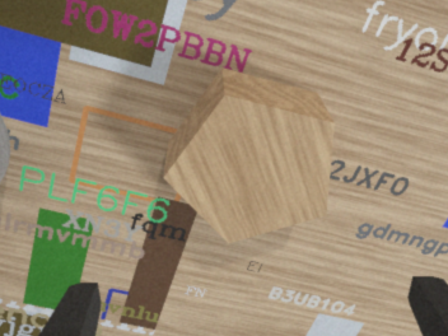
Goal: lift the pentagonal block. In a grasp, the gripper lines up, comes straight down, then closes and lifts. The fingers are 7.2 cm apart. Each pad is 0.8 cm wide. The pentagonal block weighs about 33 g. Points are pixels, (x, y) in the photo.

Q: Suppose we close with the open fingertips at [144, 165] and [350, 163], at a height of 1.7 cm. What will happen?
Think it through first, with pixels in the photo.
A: Way in: clear.
The fingers overlap it by 0.7 cm from their tips.
Width at the pads: 5.5 cm
Once gripped, the pads press on it head-on.
Weight: about 33 g
Center of mass: [252, 155], 0.4 cm horizontally from the middle of where it's gripped
The pads can hold that.
Answer: It's held firmly, and lifts cleanly.
